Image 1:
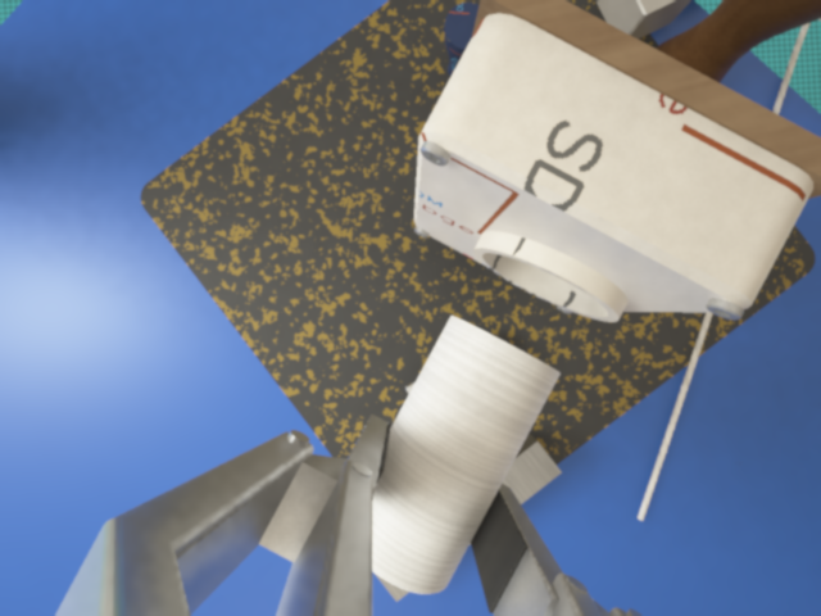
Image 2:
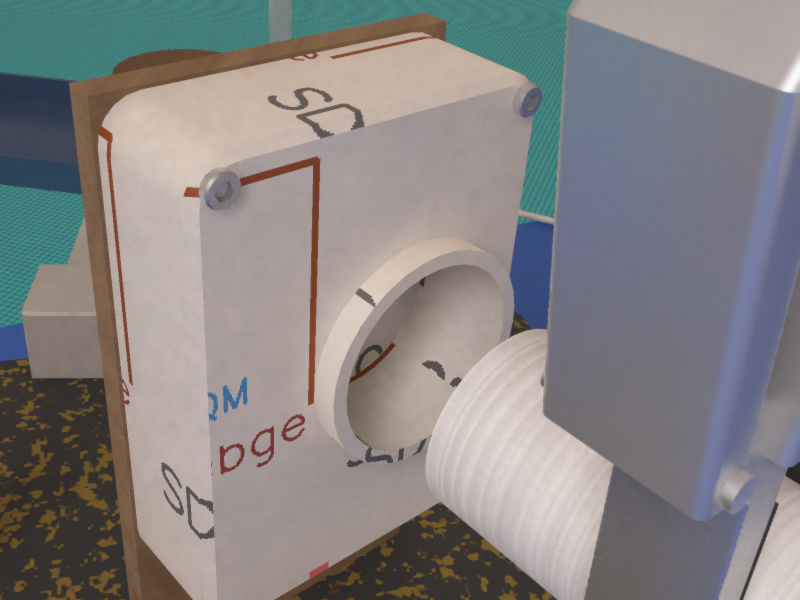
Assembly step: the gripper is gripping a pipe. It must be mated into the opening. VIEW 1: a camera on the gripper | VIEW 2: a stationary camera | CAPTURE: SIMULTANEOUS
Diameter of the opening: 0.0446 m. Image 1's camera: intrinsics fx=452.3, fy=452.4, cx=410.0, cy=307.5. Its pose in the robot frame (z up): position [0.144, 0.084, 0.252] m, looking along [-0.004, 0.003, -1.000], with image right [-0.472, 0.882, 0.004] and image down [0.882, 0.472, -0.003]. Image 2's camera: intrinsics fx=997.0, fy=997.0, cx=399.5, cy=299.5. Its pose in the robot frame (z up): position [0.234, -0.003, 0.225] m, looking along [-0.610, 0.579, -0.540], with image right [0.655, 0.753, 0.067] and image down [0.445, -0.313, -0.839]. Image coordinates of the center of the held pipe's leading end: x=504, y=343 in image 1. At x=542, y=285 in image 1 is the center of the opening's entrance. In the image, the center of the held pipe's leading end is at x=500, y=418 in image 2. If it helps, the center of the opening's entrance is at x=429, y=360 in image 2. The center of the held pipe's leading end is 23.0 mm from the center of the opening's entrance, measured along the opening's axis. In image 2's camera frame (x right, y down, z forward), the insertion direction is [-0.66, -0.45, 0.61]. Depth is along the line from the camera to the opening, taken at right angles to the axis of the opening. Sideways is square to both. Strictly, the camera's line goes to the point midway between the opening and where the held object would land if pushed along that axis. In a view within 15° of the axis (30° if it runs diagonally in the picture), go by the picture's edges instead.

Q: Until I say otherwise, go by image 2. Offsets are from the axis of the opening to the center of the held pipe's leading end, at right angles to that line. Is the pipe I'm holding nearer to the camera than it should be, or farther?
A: It's nearer than it should be.
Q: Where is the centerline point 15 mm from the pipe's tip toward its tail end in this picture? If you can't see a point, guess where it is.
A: x=558, y=460
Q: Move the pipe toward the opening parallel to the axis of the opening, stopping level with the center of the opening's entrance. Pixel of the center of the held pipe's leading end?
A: x=421, y=361
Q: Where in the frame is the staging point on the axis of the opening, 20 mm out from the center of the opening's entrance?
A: x=497, y=408
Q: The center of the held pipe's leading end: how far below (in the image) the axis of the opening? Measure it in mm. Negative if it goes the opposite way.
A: +1
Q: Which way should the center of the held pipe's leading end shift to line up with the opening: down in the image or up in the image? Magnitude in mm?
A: 1 mm up
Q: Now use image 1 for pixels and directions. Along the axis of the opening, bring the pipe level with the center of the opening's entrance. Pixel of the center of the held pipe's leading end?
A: x=536, y=282
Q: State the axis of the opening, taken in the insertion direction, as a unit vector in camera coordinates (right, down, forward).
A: [0.47, -0.88, 0.00]
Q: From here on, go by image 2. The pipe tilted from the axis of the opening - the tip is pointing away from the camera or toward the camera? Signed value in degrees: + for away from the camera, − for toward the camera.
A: 0
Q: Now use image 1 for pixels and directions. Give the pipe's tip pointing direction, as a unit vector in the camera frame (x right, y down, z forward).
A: [0.47, -0.88, 0.00]
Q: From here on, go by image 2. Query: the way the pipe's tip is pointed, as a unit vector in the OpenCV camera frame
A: [-0.65, -0.45, 0.61]
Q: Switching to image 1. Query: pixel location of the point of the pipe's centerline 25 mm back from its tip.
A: x=468, y=410
